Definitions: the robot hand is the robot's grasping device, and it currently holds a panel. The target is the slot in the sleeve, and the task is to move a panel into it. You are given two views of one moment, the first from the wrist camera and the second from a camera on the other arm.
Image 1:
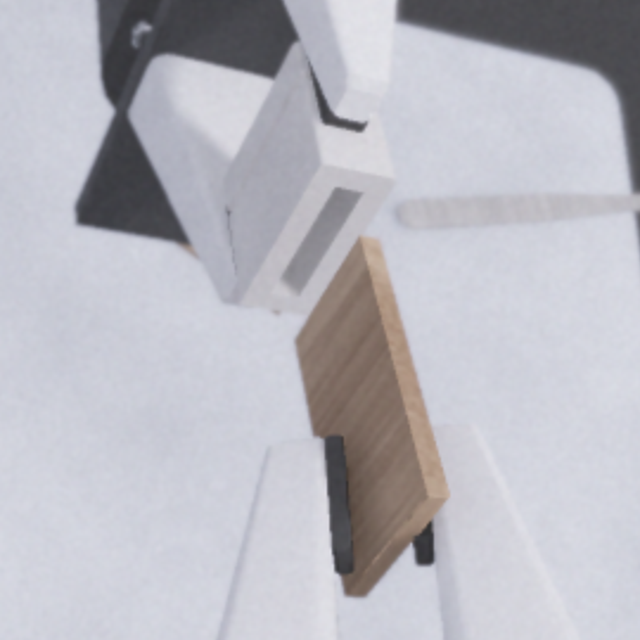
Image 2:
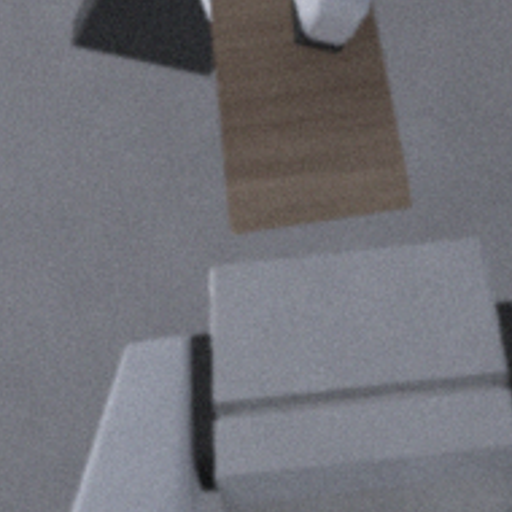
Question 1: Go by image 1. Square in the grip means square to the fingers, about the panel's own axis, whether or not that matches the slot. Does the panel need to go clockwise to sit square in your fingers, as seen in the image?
No

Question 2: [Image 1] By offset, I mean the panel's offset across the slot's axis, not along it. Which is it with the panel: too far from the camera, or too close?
Too close to the camera, 1.8 mm.

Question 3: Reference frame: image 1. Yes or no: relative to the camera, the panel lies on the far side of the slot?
No

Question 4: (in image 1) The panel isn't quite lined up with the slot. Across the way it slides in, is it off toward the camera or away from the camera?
toward

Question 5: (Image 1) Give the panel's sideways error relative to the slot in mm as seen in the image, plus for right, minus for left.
+1.2 mm

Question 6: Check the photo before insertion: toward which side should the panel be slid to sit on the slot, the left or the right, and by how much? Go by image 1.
The left, 1.2 mm

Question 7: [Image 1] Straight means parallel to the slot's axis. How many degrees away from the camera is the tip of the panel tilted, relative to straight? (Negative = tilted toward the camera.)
2°

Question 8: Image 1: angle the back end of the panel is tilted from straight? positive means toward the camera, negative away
+2°

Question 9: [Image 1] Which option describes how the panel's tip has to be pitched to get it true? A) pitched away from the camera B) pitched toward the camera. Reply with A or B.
B
